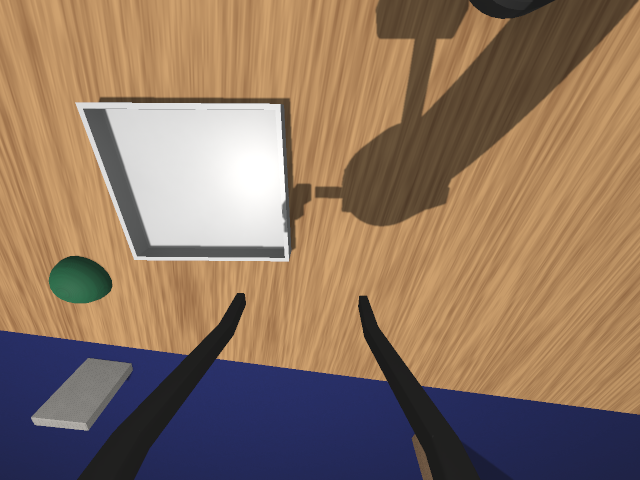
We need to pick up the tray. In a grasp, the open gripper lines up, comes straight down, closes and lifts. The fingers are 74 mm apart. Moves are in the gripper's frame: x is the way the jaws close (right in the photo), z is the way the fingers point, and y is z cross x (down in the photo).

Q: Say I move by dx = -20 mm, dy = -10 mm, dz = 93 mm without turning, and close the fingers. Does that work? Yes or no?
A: Yes
